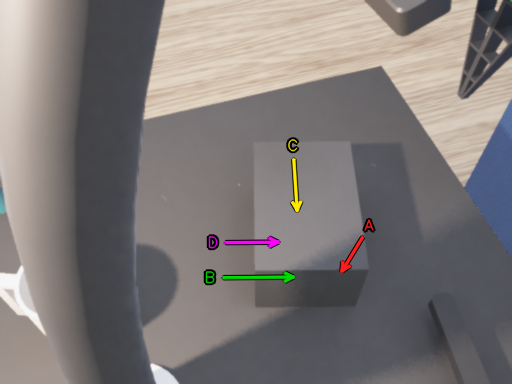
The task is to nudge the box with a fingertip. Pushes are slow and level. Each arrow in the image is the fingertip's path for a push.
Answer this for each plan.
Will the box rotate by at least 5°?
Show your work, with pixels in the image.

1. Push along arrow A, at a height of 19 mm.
Center of mass: (303, 222)
Path: (362, 237) to (342, 270)
Looking along the push, its line passes 57 mm left of the center of mass.
Pushing on the left turns it clockwise.
Answer: Yes.
